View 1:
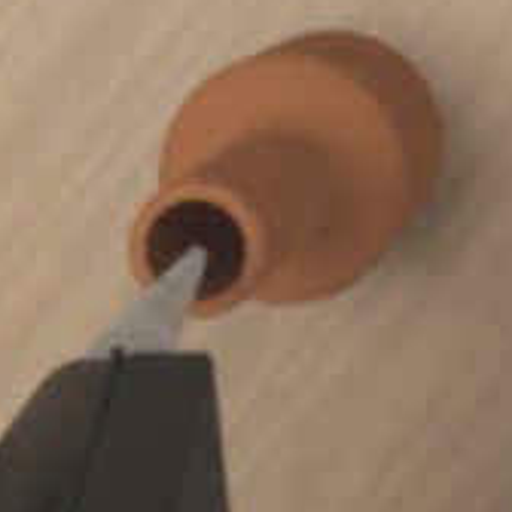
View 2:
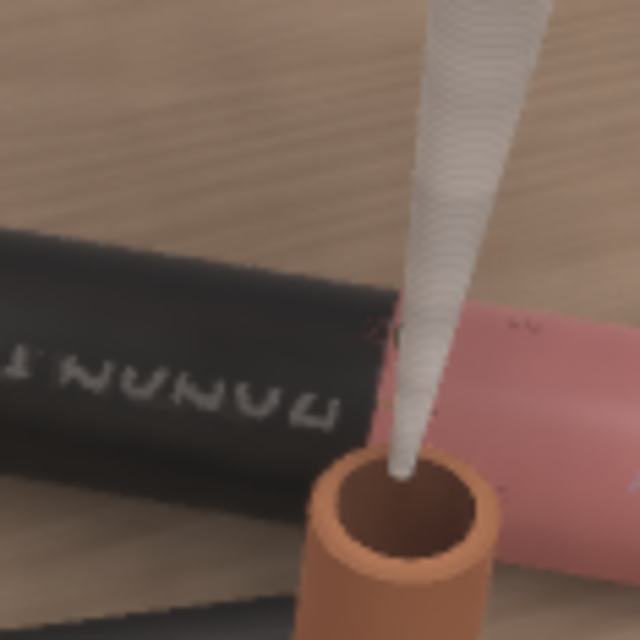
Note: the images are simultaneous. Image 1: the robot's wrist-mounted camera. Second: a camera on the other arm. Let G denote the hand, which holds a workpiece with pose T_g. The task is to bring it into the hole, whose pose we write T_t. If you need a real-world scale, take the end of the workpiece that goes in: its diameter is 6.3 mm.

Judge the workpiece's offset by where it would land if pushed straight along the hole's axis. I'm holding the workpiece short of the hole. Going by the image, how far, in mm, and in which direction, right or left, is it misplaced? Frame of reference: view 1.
0.6 mm, right

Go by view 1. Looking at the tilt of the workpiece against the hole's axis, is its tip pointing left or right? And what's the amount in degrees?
1 degree left

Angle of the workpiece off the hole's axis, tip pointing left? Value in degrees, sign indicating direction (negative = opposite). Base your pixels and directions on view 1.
1

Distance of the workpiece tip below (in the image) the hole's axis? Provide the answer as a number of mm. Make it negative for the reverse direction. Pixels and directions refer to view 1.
0.0

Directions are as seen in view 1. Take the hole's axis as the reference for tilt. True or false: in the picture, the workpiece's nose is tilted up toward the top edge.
True

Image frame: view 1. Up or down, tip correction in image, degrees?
Down 7°
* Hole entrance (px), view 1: (195, 250)
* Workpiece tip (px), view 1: (197, 256)
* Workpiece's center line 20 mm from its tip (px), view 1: (141, 344)
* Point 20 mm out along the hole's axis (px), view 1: (133, 299)
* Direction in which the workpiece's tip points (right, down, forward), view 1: [0.02, -0.21, 0.98]
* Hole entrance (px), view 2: (405, 507)
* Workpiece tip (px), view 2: (400, 470)
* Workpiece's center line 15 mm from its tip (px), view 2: (443, 246)
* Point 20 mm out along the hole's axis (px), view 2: (446, 238)
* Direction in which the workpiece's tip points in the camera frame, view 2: [-0.01, 0.69, 0.73]
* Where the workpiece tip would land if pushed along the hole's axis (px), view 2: (395, 502)
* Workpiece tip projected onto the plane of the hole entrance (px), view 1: (203, 250)

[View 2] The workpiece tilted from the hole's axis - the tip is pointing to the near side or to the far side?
Near side
